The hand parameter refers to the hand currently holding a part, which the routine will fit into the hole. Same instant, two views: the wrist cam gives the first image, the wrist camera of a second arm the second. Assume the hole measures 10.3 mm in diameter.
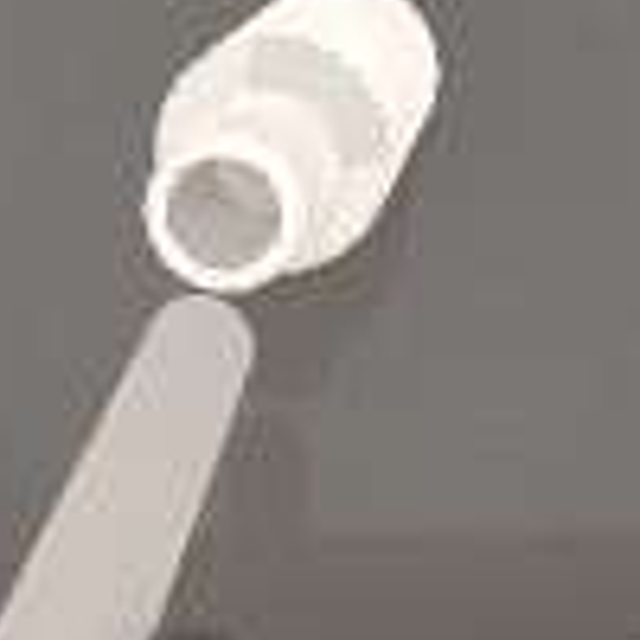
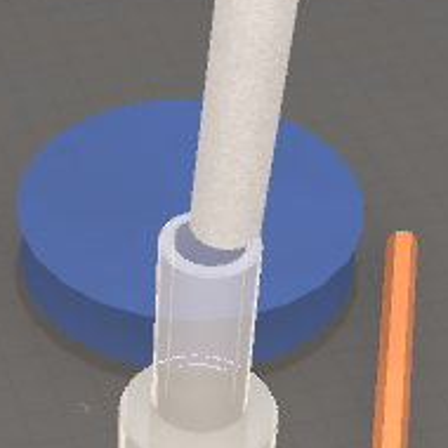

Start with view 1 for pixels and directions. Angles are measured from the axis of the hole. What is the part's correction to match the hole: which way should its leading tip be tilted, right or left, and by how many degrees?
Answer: Right, 2 degrees
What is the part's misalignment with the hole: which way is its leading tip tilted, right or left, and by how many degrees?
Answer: Left, 2 degrees
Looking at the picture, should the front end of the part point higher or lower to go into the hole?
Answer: lower
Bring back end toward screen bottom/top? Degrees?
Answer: Toward screen top, 3°
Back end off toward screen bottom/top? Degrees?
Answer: Toward screen bottom, 3°
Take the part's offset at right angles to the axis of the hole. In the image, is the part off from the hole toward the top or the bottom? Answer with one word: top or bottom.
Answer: bottom
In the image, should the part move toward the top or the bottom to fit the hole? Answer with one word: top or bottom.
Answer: top
